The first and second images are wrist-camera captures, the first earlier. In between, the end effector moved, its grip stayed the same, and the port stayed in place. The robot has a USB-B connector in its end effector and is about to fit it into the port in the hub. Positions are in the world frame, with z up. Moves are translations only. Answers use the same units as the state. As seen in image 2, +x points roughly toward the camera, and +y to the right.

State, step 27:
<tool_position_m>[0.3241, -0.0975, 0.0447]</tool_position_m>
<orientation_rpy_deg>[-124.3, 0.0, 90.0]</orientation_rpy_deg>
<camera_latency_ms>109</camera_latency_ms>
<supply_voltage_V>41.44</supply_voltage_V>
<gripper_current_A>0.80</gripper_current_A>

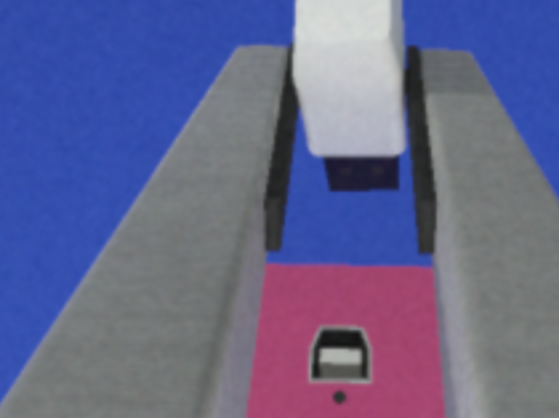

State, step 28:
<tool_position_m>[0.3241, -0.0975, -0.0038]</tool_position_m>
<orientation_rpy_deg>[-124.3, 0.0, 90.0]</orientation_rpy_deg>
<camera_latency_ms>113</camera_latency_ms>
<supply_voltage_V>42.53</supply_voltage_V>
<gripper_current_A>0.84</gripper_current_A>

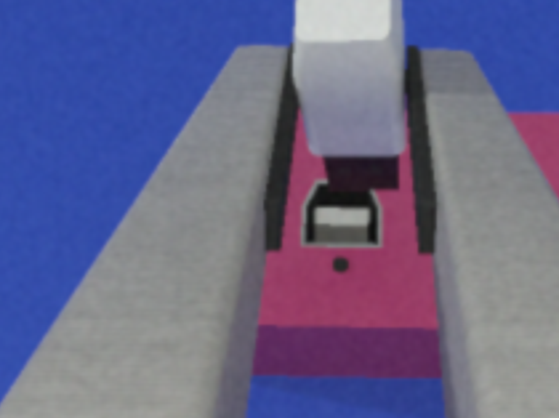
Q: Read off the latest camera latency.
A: 113 ms

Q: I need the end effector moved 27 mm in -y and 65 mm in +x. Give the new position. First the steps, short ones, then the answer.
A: Now at [0.3241, -0.0975, -0.0038]
Move by [0.0650, -0.0270, 0.0000]
x: 0.3241 + 0.0650 = 0.3891
y: -0.0975 - 0.0270 = -0.1245
z: -0.0038 + 0.0000 = -0.0038
Answer: [0.3891, -0.1245, -0.0038]

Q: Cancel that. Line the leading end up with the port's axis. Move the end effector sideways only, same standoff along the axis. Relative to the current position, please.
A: [0.0019, -0.0025, 0.0000]

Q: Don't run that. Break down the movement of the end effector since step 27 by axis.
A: [0.0000, 0.0000, -0.0485]
